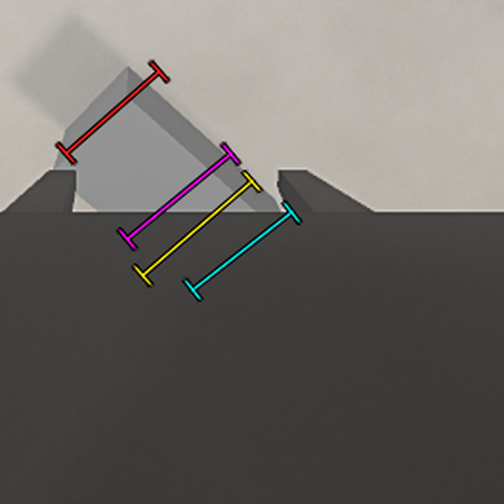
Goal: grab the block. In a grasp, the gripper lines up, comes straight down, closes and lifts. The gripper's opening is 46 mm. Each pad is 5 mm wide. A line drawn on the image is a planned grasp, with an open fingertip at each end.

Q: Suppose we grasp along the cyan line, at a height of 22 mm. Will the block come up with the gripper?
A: Yes.
